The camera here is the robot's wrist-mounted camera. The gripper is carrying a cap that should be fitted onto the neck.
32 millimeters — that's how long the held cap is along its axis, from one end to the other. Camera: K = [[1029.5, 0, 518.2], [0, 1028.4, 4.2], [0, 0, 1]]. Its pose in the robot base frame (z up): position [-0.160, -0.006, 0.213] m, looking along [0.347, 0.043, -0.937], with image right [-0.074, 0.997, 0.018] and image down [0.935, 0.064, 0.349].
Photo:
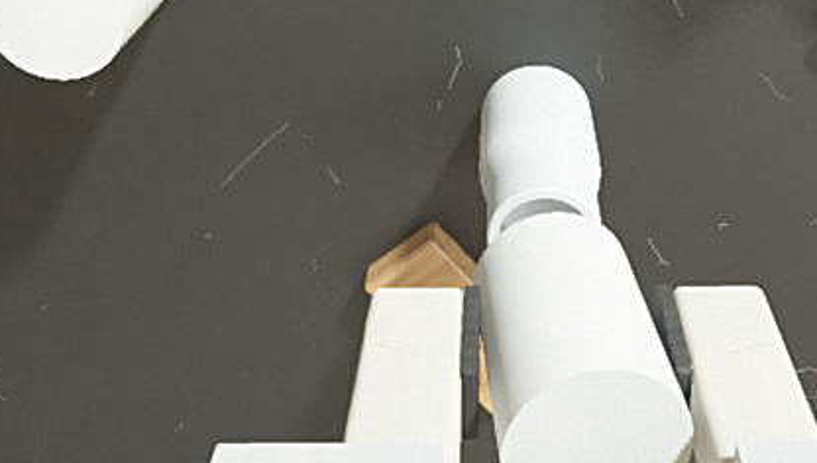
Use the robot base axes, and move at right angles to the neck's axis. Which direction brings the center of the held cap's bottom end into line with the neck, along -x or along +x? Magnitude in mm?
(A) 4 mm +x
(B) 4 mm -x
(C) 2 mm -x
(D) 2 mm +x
A

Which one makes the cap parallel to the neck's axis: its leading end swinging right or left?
Right

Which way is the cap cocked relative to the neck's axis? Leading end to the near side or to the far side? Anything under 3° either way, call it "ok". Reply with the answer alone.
ok

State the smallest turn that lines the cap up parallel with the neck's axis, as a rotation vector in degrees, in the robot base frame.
[7, 1, 0]

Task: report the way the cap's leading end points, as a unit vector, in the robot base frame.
[0.02, -0.12, -0.99]

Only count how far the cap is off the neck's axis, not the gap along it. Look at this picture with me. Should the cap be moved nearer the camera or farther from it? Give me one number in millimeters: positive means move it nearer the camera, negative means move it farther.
-4 mm

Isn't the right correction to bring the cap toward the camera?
No
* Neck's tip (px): [544, 239]
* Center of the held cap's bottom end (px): [550, 279]
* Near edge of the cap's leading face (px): [545, 212]
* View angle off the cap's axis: 35.9°
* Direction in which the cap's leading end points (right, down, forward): [-0.13, -0.33, 0.93]

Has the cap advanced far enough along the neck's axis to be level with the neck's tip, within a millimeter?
No
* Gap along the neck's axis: 17 mm
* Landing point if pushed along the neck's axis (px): [545, 214]
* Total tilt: 6.7°
